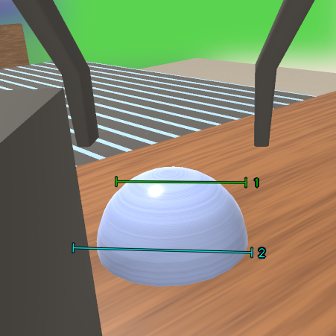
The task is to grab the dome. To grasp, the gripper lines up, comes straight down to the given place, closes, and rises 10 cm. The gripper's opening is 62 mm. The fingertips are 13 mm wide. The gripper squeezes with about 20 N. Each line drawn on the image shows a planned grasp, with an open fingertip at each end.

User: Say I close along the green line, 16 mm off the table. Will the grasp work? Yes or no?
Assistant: No
